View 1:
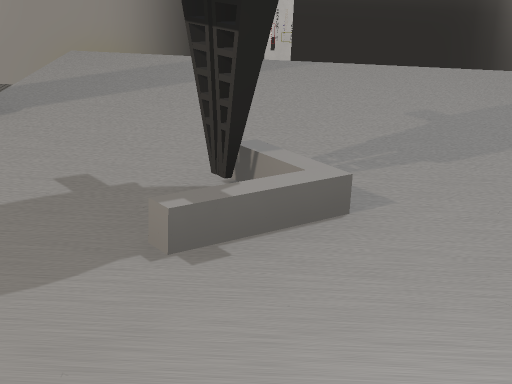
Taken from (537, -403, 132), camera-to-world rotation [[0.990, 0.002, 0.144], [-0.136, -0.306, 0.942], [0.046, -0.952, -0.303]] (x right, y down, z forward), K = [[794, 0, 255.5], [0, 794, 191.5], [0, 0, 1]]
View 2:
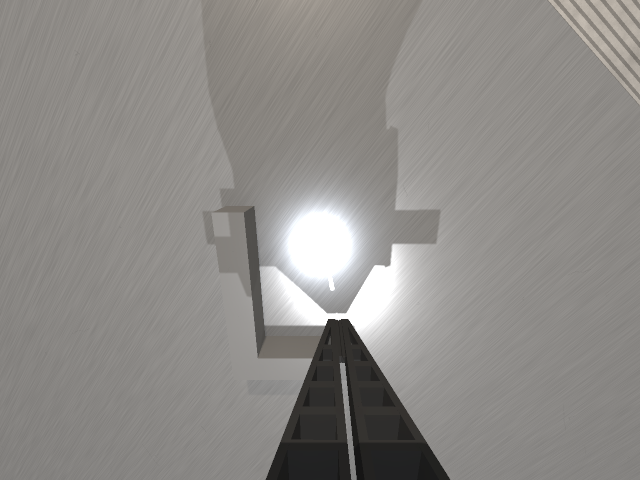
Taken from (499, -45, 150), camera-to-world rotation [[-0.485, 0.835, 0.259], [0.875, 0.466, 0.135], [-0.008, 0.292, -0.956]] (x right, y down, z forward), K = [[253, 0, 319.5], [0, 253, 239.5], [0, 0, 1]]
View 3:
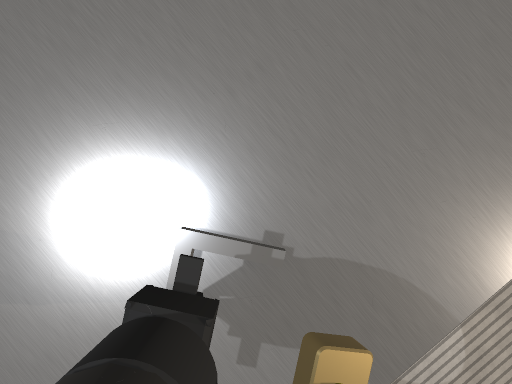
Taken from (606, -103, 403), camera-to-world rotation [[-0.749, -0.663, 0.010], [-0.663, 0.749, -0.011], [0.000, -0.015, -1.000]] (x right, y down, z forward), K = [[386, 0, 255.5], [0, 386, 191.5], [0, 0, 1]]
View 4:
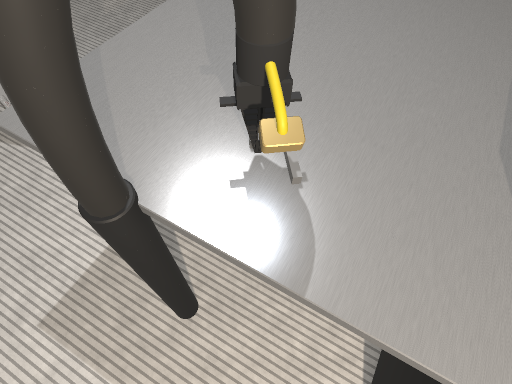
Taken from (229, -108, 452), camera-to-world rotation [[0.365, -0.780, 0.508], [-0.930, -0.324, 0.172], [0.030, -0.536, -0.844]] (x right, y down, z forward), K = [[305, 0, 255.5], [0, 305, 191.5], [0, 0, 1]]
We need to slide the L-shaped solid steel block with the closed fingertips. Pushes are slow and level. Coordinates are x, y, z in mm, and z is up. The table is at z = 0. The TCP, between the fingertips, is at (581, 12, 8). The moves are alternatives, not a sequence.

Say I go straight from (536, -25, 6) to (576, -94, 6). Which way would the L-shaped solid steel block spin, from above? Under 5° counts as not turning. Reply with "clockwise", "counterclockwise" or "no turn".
counterclockwise

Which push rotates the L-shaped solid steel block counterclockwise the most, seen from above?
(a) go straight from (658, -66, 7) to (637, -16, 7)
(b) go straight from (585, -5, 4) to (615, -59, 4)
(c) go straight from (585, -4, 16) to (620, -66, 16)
(a)

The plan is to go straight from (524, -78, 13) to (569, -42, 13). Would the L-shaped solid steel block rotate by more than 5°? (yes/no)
no

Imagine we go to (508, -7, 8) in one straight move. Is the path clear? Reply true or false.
true

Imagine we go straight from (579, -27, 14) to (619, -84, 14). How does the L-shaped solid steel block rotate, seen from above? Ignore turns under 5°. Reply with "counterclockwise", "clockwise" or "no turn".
counterclockwise

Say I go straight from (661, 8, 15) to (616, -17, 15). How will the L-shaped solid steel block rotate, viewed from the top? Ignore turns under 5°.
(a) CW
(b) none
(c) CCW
b

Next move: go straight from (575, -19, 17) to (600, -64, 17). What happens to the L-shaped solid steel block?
It slides, and turns counterclockwise by about 25° (seen from above).

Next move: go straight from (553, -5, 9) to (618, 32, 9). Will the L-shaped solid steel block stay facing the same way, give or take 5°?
No

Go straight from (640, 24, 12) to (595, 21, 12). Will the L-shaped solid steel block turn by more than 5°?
Yes.

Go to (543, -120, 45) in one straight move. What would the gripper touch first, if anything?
Nothing
